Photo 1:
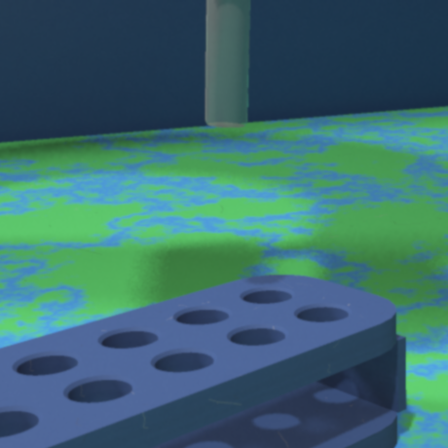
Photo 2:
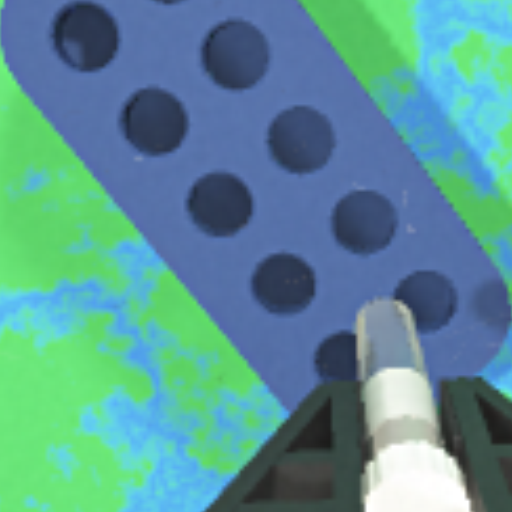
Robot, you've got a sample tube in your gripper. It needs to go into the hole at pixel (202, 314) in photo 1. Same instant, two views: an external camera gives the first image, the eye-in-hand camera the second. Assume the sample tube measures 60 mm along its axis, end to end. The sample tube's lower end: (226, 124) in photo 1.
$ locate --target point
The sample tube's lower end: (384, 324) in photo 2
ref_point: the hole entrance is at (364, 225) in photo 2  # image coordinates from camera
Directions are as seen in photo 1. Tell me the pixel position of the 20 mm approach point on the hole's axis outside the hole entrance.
(196, 232)

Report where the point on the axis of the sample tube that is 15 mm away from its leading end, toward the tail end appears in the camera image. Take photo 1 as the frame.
(227, 56)

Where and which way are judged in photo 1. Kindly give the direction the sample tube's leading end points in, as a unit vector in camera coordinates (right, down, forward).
[-0.07, 0.96, 0.29]

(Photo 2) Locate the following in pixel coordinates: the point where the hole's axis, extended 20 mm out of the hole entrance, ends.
(367, 244)

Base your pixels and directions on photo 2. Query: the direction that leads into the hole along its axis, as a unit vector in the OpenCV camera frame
[0.01, -0.25, 0.97]

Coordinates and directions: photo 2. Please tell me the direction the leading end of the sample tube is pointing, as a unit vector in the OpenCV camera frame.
[0.00, -0.33, 0.94]

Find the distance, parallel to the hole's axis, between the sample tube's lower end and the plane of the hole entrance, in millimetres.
43.9 mm

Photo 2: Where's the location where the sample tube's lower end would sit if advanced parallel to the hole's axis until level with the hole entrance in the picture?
(374, 266)

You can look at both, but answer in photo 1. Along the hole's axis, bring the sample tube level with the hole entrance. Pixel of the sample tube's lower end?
(237, 310)

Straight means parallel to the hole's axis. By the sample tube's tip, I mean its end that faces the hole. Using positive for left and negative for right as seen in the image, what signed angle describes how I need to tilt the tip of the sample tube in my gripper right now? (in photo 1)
-4°

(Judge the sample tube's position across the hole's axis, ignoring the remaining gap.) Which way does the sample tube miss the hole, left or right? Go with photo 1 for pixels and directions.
right

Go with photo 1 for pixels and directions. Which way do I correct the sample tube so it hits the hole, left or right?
left

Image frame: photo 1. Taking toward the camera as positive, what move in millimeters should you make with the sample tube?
1.9 mm

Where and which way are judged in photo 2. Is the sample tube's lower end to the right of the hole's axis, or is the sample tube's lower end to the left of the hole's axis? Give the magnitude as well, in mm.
2.0 mm right
